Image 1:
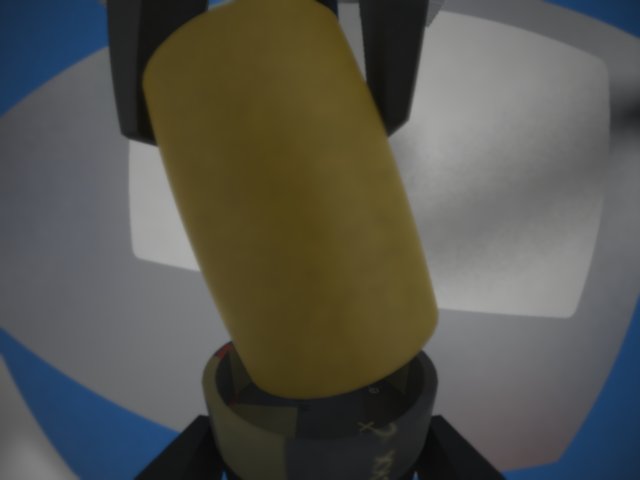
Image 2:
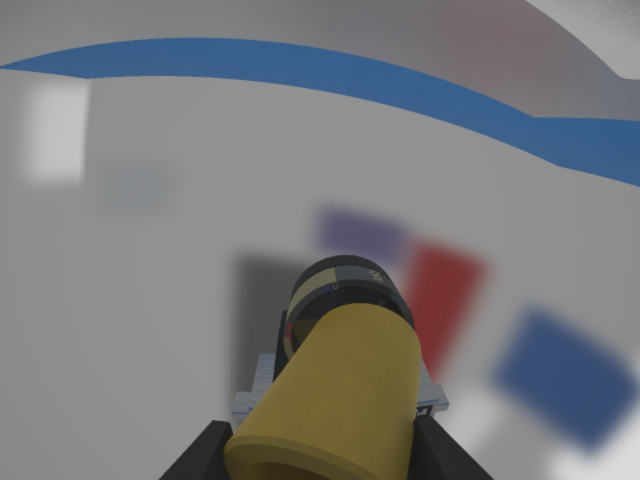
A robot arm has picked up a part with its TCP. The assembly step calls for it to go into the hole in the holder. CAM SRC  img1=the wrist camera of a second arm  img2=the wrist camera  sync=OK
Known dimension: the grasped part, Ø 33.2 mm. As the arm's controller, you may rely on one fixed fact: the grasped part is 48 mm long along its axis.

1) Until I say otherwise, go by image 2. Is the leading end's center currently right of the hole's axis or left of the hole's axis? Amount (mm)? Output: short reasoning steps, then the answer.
Leading end at [364, 353], hole at [350, 340]
Gap along the axis ≈ 7.0 mm
Pushed straight in, it lands at [361, 341]
Its miss has a component of 10.6 px right
Scale that way ≈ 3.23 px/mm
Offset = 10.6 / 3.23 = 3.3 mm
Answer: Right, 3.3 mm

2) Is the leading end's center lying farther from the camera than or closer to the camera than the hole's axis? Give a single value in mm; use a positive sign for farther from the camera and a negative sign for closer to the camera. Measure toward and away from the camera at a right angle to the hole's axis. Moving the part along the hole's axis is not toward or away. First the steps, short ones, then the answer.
Image 2: leading end at [364, 353], hole at [350, 340]
Image 1: leading end at [340, 332], hole at [319, 366]
Let g be the gap along the axis, d the offset away from image 2's camera, and s the offset to the right in image 2
s ≈ 3.3 mm
In image 2 it looks 4.6 mm out along the axis: 0.55 g + 0.83 d - 0.03 s = 4.6
In image 1 it looks 5.8 mm out along the axis: 0.84 g - 0.52 d + 0.11 s = 5.8
Solving: g = 7.1 mm, d = 1.0 mm
Answer: +1.0

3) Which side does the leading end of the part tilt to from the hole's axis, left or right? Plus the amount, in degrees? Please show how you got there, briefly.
Leading end at [364, 353]
30 mm back along its center line: [334, 429]
If it were straight, that would be at [382, 431]
The difference has a component of 46.7 px left
At about 4.75 px/mm, that's 46.7 / 4.75 = 9.8 mm
Its back end leans asin(9.8 / 30) = 19° that way, so its leading end points right
Answer: Right, 19°
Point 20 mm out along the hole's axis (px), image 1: [319, 256]
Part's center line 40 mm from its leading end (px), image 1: [256, 100]
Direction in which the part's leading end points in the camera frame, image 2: [0.33, -0.23, 0.92]
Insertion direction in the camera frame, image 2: [-0.01, -0.23, 0.97]
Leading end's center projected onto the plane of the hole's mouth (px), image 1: [339, 366]
